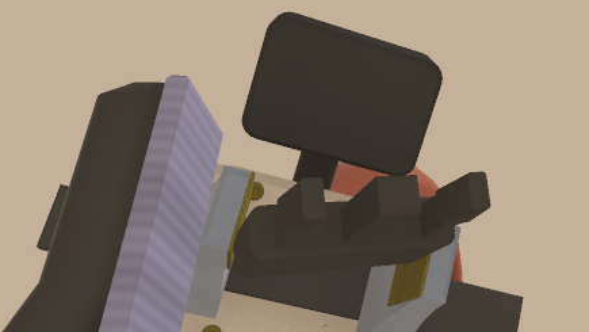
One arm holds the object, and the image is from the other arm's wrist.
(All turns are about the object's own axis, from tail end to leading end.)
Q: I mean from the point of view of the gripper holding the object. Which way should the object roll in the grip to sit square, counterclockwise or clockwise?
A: Counterclockwise
